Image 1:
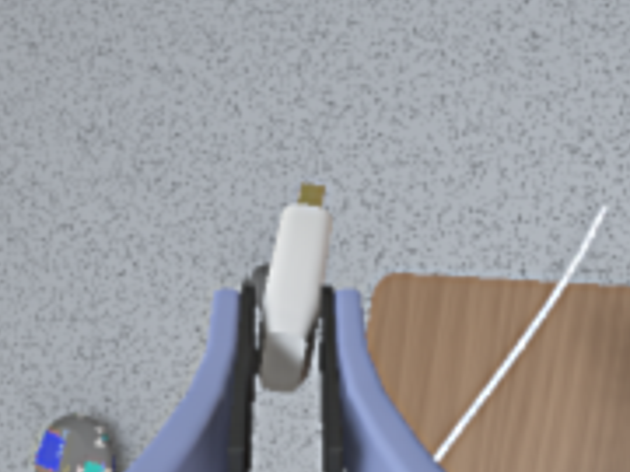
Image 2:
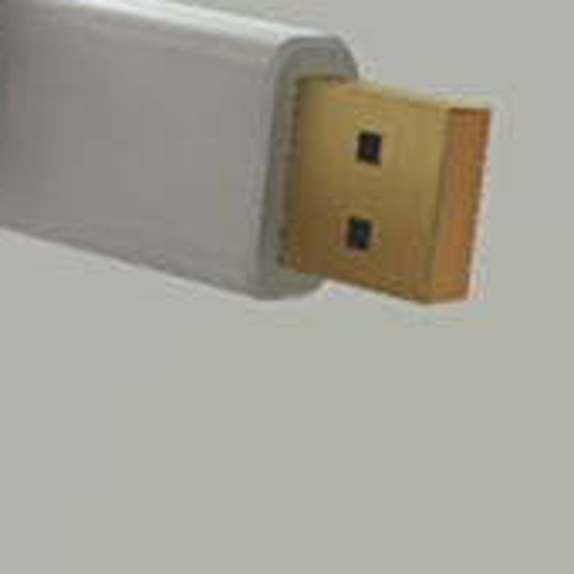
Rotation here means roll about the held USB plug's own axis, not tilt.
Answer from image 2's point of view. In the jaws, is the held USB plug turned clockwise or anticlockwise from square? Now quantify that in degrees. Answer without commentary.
anticlockwise, 7.3°
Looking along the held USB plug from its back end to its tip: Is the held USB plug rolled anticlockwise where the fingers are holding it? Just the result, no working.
no
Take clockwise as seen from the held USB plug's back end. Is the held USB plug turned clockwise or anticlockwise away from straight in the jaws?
clockwise
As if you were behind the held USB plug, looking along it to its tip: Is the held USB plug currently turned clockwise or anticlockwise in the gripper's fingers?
clockwise
